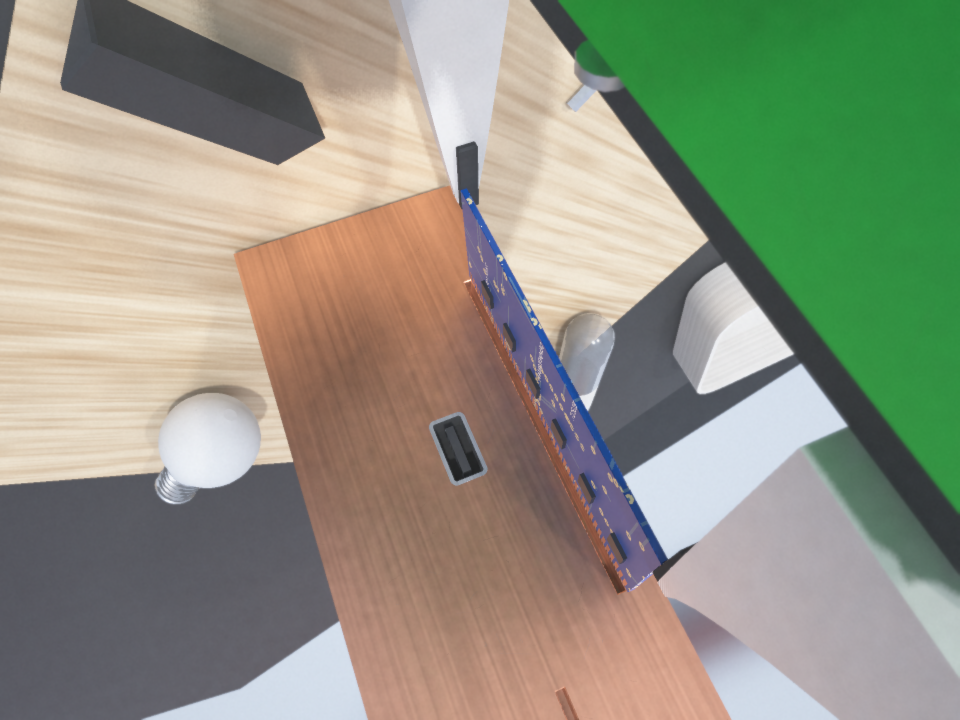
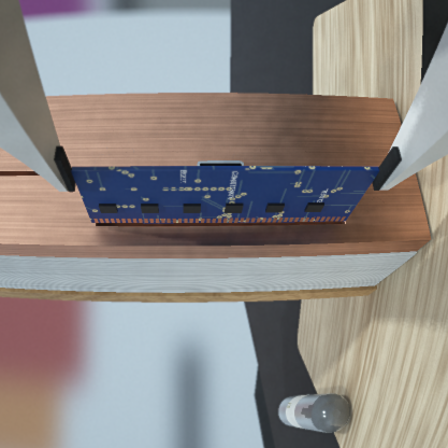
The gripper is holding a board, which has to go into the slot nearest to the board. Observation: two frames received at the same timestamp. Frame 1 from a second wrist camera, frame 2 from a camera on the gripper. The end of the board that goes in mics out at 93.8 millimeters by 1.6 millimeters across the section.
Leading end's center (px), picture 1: [541, 413]
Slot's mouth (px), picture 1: [534, 417]
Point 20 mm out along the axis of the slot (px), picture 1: [540, 383]
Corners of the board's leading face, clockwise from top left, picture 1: [472, 282], [477, 281], [628, 579], [622, 582]
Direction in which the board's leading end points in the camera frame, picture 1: [0.04, 0.46, 0.89]
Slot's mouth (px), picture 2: [223, 223]
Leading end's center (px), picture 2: [221, 221]
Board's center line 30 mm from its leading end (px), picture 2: [229, 177]
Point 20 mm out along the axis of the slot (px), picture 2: [228, 198]
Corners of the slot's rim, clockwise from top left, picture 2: [101, 220], [339, 218], [340, 223], [101, 225]
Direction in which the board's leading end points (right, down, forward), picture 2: [0.01, 0.50, 0.87]
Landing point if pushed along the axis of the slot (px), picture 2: [220, 225]
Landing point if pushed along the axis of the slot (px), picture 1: [540, 419]

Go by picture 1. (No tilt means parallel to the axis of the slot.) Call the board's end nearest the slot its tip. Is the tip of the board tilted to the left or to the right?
The tip is tilted to the right.

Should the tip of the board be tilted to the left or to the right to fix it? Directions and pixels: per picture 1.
The tip should be tilted to the left.

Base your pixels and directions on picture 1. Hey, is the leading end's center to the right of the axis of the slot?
Yes

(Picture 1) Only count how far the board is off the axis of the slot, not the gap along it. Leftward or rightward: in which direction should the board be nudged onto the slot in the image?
Leftward

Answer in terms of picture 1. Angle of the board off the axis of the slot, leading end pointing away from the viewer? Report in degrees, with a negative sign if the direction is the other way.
+1

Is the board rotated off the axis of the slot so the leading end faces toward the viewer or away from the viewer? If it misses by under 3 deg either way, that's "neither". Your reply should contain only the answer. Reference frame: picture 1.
neither
